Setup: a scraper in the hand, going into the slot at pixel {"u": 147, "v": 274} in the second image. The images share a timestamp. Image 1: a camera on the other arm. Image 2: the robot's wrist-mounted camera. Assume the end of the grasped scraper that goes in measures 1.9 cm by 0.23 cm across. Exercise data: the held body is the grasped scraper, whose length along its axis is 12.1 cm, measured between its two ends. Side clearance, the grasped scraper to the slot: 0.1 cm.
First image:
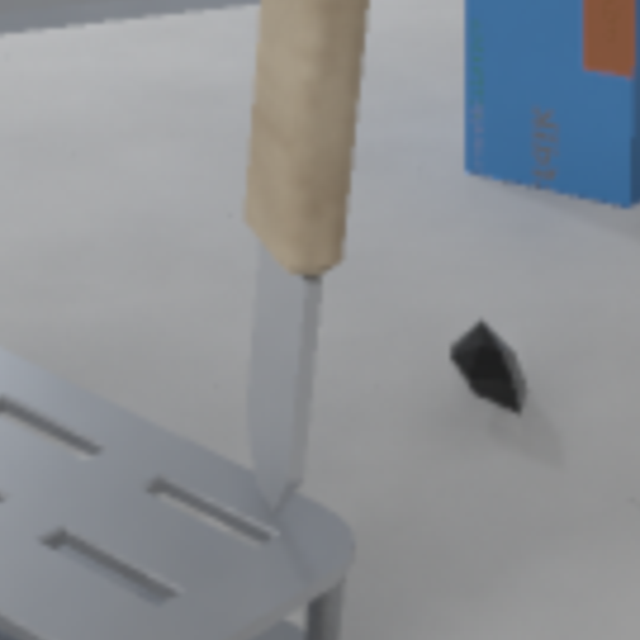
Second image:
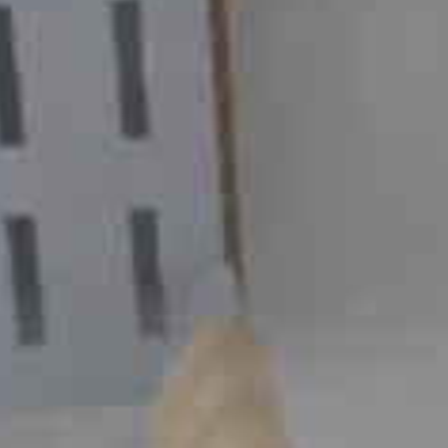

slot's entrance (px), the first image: (208,509)
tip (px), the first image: (269,498)
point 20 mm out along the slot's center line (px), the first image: (214,382)
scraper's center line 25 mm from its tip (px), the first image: (283,334)
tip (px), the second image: (194,303)
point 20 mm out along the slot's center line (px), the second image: (142,311)
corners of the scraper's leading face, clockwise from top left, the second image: (202,280), (209,283), (186,325), (180,322)
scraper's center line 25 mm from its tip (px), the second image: (201,351)
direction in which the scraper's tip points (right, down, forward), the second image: [-0.10, -0.26, 0.96]
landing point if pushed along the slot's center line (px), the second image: (194,301)
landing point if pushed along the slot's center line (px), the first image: (268,504)
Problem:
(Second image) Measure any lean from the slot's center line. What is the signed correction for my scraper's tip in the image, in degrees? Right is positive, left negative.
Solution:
2.4°
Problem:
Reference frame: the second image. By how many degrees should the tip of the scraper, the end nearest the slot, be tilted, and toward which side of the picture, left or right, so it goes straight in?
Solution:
2.4° to the right
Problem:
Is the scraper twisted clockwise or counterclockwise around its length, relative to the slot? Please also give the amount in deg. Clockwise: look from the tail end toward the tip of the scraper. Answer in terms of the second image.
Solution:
32.0 deg clockwise
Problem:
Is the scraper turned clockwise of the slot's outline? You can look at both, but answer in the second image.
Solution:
Yes.
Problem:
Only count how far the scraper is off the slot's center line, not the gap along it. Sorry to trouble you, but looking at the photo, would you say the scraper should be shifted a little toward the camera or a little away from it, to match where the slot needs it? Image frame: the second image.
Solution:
toward
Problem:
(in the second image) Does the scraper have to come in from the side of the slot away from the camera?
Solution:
Yes
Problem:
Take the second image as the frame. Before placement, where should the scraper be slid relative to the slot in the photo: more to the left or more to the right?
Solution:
It should be slid more to the left.
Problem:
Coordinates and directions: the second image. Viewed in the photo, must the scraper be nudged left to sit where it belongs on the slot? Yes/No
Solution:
Yes
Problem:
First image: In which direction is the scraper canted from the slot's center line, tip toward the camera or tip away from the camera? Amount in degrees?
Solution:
2.4 deg toward
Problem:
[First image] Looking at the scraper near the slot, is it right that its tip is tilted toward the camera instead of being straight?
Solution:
Yes
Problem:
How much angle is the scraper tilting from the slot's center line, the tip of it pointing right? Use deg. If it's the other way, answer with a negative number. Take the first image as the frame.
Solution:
-1.1
